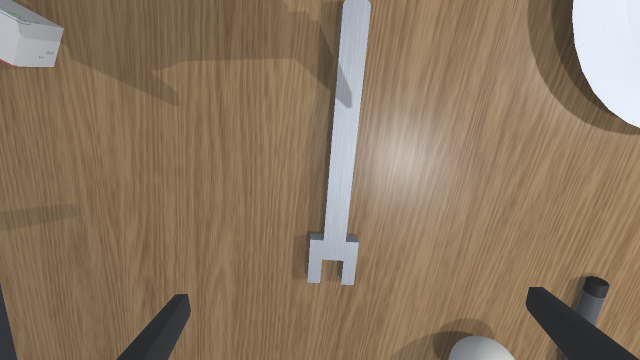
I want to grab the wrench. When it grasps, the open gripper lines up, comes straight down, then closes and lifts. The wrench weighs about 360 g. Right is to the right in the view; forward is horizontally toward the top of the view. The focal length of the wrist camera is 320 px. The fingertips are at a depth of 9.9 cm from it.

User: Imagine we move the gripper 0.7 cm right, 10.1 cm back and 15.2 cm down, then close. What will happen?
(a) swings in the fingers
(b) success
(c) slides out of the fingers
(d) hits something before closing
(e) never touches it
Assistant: a
